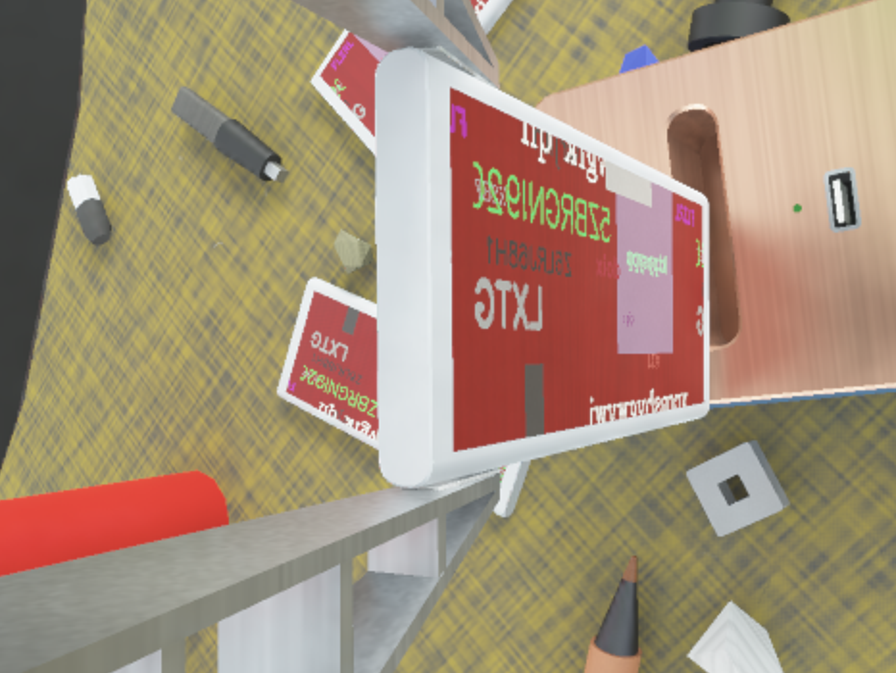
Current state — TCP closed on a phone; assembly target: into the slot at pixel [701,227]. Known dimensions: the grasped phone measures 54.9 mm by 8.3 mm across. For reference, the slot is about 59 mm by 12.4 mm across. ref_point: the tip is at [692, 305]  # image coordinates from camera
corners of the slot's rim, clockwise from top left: [663, 116], [712, 103], [741, 342], [690, 349]
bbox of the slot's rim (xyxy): [663, 103, 741, 349]
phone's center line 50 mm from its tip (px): [615, 295]
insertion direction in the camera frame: [0.50, -0.01, 0.87]
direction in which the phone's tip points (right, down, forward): [0.50, -0.01, 0.87]
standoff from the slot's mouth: 2.8 mm
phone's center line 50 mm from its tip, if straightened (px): [615, 295]
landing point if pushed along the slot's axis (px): [695, 306]
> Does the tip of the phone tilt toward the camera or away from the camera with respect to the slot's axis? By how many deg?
0 deg
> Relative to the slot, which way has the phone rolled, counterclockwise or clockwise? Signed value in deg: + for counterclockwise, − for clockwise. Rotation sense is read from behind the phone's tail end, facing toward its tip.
-6
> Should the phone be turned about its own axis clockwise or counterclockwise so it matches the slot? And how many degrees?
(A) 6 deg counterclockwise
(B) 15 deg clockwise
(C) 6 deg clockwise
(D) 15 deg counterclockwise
A
